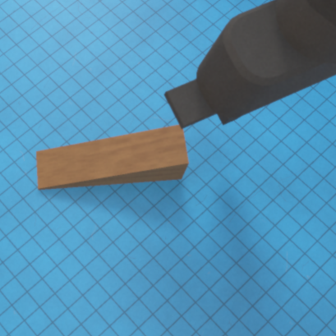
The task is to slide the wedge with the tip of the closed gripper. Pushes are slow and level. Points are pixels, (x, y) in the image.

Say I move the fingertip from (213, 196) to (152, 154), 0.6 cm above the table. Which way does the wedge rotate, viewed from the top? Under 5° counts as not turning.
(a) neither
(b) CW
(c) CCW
c

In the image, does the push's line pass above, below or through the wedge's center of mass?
Above it

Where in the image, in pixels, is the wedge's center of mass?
(128, 158)

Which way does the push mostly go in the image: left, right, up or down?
left
